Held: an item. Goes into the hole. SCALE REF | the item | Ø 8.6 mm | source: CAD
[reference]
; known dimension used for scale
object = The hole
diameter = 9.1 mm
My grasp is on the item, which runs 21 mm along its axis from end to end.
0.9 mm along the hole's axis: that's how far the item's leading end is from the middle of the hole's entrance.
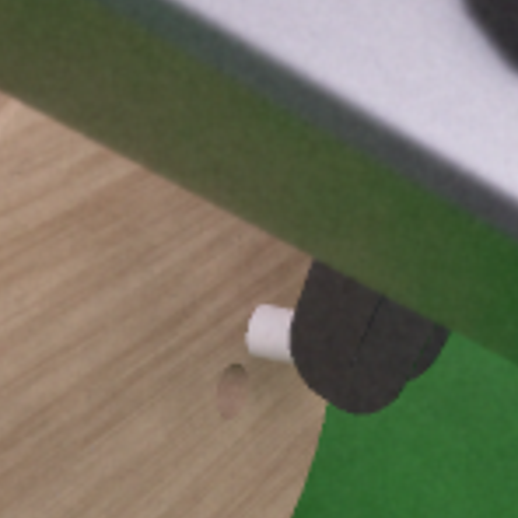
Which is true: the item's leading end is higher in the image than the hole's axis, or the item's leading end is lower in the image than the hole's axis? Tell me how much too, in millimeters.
higher, 10.4 mm

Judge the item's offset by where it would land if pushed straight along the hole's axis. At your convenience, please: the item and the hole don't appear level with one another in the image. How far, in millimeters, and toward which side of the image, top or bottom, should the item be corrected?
Toward the bottom, 10.4 mm

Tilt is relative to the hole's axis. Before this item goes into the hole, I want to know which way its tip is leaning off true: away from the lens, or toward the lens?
Toward the lens

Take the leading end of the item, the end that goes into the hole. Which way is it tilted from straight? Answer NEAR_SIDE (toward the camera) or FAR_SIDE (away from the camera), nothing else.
NEAR_SIDE

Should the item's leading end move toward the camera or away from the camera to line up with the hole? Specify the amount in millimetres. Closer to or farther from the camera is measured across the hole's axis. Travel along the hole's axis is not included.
toward, 3.4 mm

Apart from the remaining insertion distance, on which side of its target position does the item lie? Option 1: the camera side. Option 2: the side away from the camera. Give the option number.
2

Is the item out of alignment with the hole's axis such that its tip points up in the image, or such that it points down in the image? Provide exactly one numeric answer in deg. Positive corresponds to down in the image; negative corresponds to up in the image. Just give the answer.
-2
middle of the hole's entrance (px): [232, 391]
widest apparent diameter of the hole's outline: 57 px
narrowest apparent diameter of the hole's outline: 31 px
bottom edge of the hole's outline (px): [227, 419]
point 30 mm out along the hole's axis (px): [403, 424]
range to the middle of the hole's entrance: 22.2 cm
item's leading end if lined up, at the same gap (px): [237, 392]
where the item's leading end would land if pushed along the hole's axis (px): [254, 329]
